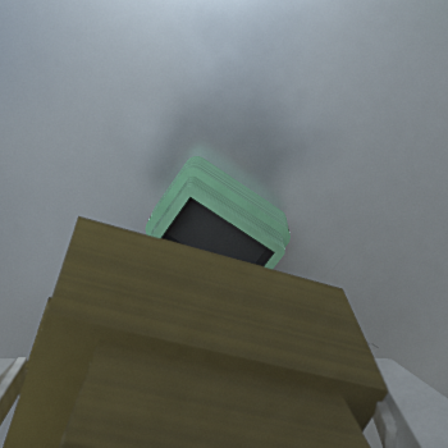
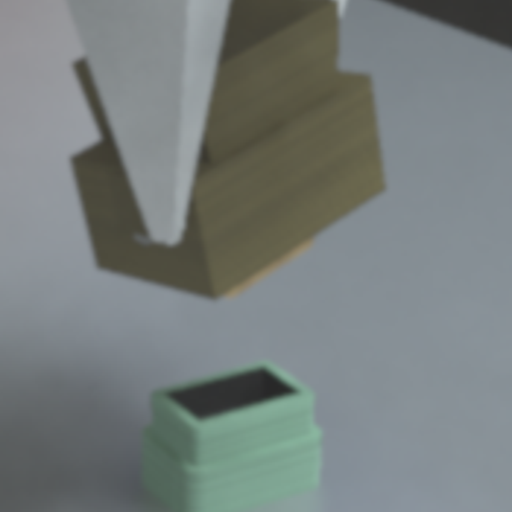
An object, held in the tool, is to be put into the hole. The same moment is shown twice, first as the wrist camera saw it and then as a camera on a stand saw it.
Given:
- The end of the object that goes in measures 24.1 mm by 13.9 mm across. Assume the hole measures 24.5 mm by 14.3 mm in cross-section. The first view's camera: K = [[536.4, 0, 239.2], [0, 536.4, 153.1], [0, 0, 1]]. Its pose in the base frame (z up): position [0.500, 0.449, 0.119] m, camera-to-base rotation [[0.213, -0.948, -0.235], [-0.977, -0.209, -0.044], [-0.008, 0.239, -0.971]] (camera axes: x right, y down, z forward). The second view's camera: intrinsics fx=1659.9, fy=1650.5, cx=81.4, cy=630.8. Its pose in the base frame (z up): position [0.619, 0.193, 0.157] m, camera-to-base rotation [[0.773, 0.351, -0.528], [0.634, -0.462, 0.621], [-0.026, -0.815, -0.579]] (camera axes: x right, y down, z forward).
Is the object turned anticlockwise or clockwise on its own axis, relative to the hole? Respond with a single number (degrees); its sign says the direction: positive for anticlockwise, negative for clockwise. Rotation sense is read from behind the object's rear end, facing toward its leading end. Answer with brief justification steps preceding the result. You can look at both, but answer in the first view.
Across its leading end, its midline runs from [127, 285] to [240, 313]
Matched to the hole, that would run from [133, 274] to [233, 323]
So it's rolled about 14° anticlockwise
Final answer: +14
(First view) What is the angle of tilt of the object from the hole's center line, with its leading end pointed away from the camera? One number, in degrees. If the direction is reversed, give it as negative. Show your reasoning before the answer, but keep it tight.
If it were straight, the object would be seen about 30° from end-on
It's seen about 39° from end-on
Its rear end leans 39 - 30 = 9° further from the camera, so its leading end points nearer to the camera
Final answer: -9
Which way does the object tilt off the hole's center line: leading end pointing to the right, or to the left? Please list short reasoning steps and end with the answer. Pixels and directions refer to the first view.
Leading end at [185, 299]
30 mm back along its center line: [189, 436]
If it were straight, that would be at [162, 409]
The difference has a component of 31.0 px to the right
At about 7.18 px/mm, that's 31.0 / 7.18 = 4.3 mm
Its rear end leans asin(4.3 / 30) = 8° that way, so its leading end points to the left
Final answer: left
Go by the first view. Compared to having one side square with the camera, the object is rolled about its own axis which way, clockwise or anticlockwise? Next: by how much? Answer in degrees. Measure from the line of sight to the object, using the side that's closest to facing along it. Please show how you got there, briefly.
Across its leading end, its midline runs from [127, 285] to [240, 313]
Square to the camera, that would run from [124, 303] to [244, 296]
So it's rolled about 21° clockwise
Final answer: 21 deg clockwise
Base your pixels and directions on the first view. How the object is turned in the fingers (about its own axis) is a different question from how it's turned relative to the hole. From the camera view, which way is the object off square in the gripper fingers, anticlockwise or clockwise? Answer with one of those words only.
clockwise
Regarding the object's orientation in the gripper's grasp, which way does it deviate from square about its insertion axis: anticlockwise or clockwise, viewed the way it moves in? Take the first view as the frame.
Clockwise
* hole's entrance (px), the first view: [216, 247]
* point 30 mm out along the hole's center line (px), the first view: [208, 314]
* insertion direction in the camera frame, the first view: [0.01, -0.24, 0.97]
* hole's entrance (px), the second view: [232, 392]
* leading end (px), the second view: [247, 266]
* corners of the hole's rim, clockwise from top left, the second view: [162, 393], [264, 365], [302, 392], [199, 421]
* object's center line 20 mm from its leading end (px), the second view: [230, 170]
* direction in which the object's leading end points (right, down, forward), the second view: [0.23, 0.78, 0.59]
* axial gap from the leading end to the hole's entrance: 25.7 mm
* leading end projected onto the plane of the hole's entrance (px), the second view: [243, 384]
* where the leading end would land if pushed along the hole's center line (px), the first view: [196, 245]
